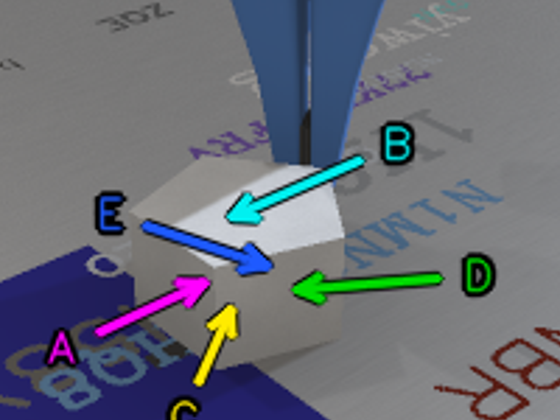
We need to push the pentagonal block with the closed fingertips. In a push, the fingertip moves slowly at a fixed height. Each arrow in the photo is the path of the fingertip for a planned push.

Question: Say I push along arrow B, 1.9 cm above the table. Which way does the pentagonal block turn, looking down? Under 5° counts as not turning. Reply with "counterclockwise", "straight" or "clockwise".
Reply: counterclockwise
